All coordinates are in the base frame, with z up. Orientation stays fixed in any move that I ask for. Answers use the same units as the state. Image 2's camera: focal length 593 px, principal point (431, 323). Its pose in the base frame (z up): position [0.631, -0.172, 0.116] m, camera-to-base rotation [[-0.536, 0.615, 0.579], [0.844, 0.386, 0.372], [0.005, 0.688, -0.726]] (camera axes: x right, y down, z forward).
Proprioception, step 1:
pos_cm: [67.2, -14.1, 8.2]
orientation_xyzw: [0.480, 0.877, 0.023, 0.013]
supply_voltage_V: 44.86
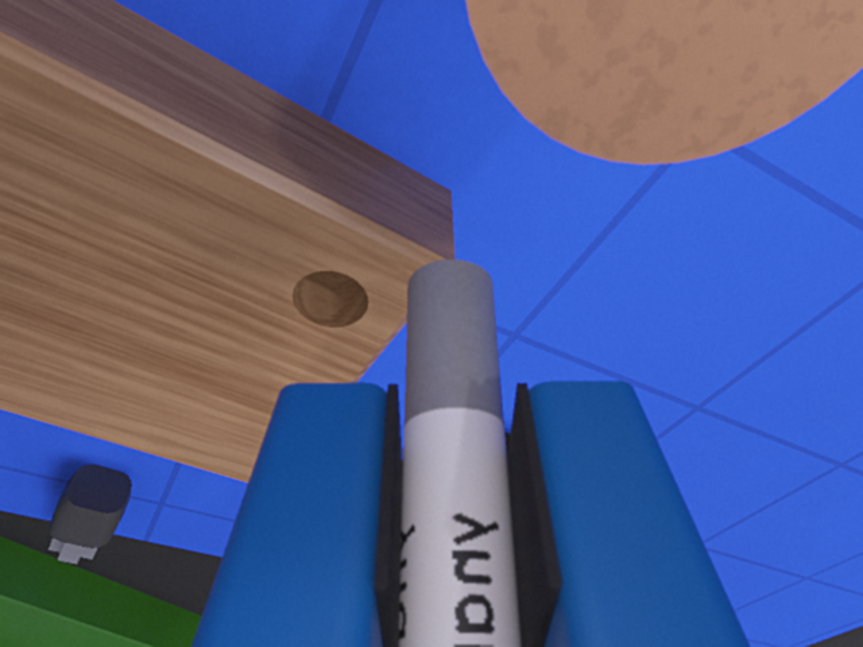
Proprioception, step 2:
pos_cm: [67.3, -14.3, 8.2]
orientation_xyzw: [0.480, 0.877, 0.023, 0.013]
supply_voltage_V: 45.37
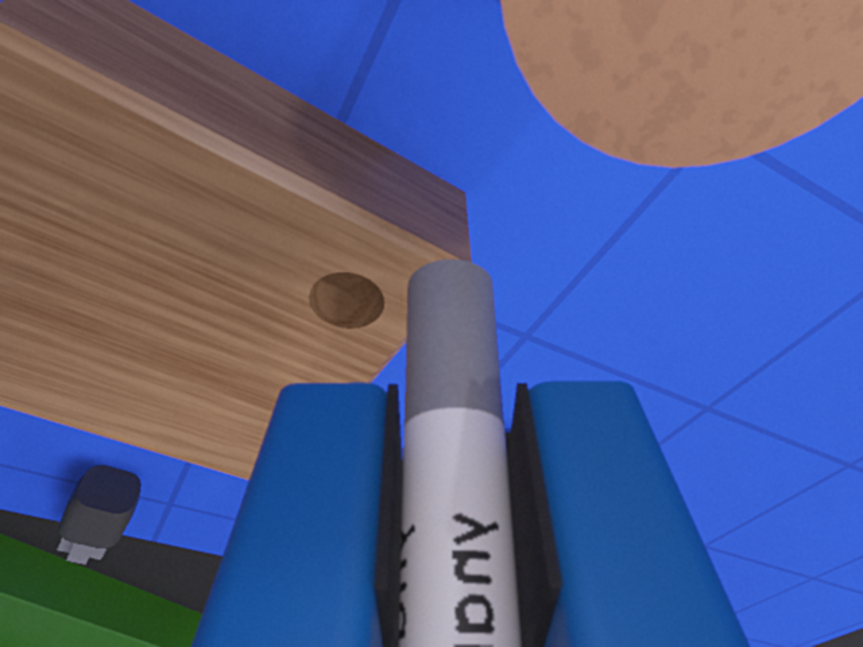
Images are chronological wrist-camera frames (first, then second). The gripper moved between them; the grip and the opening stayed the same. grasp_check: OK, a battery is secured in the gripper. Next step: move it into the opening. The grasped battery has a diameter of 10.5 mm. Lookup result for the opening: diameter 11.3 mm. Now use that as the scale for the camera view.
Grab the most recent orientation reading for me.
[0.480, 0.877, 0.023, 0.013]

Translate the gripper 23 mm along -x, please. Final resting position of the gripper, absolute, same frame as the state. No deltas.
[65.0, -14.3, 8.2]

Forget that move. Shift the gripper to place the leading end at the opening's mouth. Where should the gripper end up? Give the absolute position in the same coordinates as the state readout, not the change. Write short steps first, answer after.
Now at [67.3, -14.3, 8.2]
Move by [1.8, -0.6, -1.0]
x: 67.3 + 1.8 = 69.1
y: -14.3 - 0.6 = -14.9
z: 8.2 - 1.0 = 7.2
Answer: [69.1, -14.9, 7.2]
